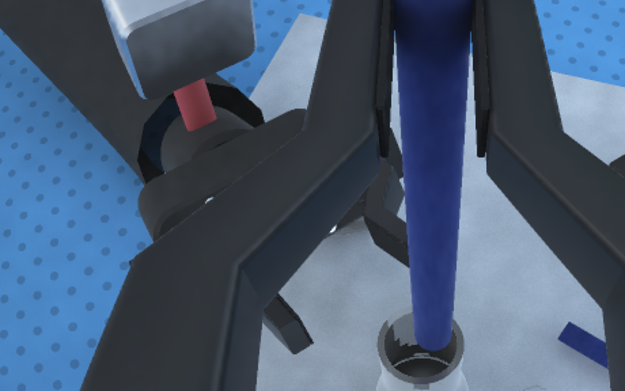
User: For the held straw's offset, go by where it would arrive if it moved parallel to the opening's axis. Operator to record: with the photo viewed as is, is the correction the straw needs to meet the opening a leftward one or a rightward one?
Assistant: Leftward

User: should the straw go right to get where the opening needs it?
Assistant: no

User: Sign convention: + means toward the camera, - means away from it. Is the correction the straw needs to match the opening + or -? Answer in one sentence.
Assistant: The correction is +.
